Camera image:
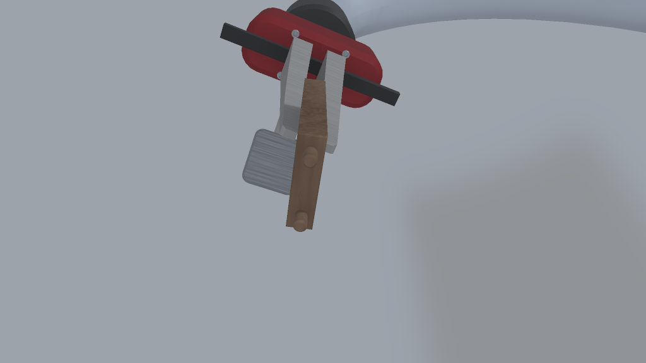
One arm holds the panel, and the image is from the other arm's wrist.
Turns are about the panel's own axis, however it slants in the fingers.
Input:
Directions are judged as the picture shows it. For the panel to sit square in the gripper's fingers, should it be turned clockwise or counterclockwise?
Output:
clockwise
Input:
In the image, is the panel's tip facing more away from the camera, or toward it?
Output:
toward
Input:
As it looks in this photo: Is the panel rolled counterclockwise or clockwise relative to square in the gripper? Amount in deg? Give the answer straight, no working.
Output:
counterclockwise, 13.1°
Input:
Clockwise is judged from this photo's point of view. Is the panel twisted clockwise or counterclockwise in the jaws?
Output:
counterclockwise
